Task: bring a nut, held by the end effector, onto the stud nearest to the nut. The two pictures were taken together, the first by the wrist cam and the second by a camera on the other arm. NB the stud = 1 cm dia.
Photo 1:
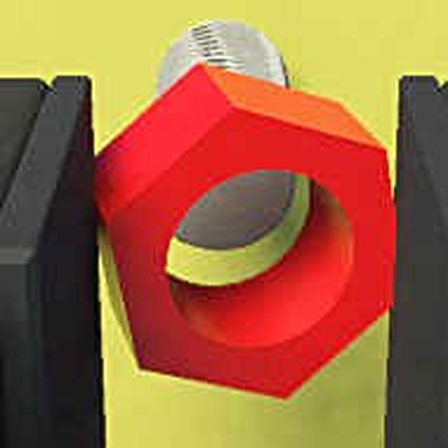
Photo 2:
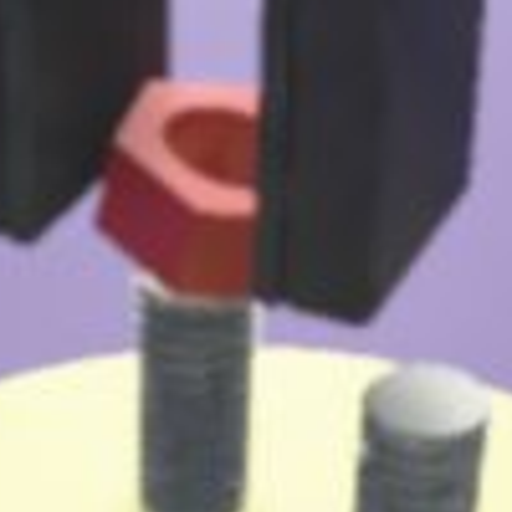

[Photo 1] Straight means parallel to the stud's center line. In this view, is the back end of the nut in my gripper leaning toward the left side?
No
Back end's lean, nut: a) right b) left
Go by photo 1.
a
